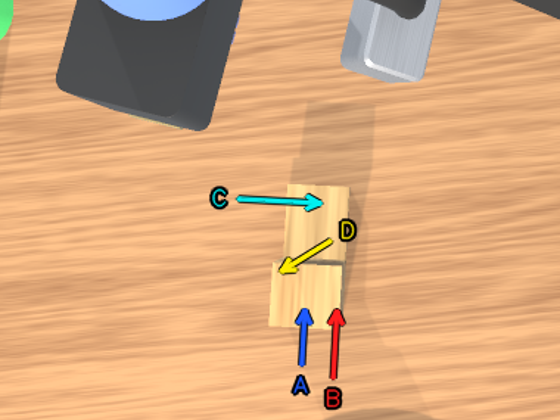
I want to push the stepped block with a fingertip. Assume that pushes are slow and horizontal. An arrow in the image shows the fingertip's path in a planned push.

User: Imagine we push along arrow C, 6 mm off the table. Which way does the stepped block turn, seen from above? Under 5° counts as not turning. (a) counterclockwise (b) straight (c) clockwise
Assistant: c
